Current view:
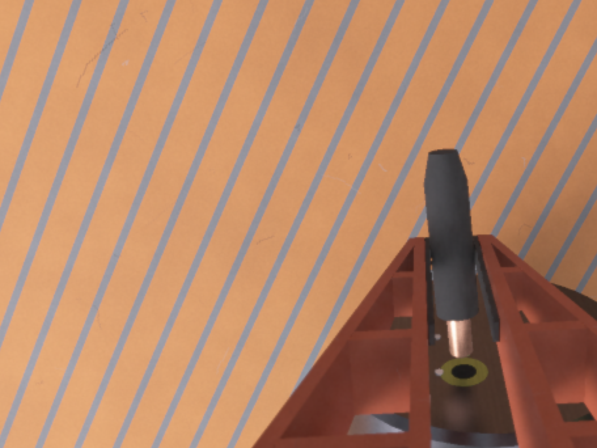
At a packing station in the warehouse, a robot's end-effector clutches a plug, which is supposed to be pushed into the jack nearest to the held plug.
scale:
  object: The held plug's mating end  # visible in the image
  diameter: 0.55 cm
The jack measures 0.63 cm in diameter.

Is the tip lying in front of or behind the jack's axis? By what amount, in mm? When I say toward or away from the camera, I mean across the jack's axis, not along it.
behind, 0.4 mm

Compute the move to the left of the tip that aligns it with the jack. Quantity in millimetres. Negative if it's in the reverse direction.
-0.4

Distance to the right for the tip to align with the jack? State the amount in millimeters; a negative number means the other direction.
0.4

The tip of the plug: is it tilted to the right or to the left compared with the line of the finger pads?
right

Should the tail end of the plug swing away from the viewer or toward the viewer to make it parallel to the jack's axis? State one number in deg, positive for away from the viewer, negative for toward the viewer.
-2

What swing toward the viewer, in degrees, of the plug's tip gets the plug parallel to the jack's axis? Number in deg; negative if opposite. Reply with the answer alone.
-2
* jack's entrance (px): (463, 371)
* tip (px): (461, 353)
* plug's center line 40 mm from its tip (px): (446, 192)
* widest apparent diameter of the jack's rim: 26 px
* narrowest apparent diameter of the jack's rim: 15 px
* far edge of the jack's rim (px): (463, 364)
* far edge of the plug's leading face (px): (461, 349)
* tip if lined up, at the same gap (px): (463, 354)
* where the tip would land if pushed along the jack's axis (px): (462, 370)
